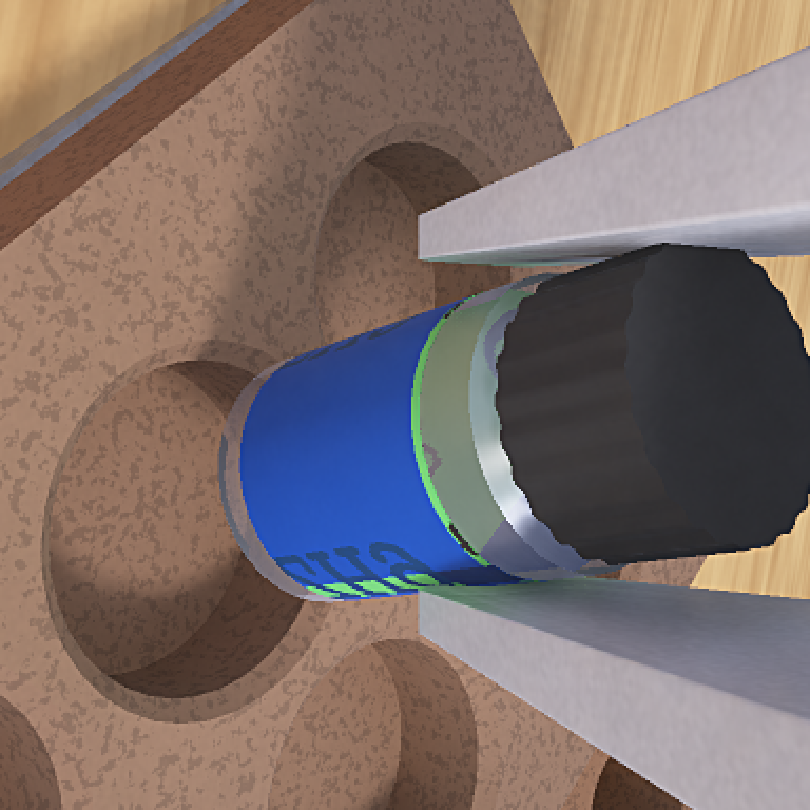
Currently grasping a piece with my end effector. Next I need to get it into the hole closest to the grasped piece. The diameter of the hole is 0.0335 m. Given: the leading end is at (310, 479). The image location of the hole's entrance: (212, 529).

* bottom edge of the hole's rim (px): (187, 702)
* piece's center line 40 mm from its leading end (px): (626, 410)
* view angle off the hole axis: 38°
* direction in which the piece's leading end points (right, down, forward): [-0.65, 0.20, 0.73]
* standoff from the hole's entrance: 8 mm
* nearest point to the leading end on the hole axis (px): (264, 537)
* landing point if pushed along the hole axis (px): (257, 474)
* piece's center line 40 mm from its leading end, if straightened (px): (660, 514)

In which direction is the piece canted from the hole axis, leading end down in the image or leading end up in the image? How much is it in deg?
down, 11°

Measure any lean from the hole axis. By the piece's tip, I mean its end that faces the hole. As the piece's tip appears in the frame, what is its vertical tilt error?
Tip tilted down

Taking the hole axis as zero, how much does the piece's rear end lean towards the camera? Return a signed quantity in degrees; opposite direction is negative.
+7

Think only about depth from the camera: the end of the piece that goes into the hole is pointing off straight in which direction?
Away from the camera

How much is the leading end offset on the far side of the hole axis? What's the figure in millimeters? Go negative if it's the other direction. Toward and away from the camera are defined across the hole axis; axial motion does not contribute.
+5
